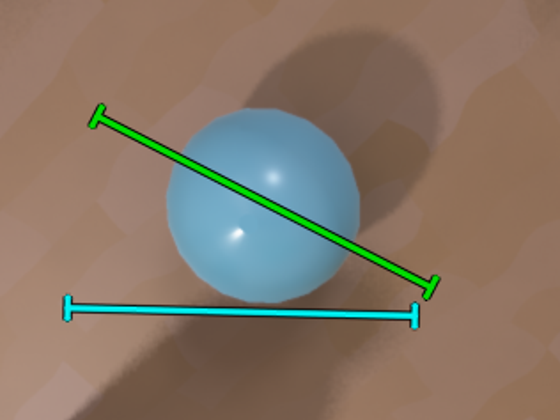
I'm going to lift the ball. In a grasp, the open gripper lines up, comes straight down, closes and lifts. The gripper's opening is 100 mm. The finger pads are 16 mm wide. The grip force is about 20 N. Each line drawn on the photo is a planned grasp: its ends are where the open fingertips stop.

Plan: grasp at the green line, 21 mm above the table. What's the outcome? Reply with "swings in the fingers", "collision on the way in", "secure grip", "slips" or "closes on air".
secure grip
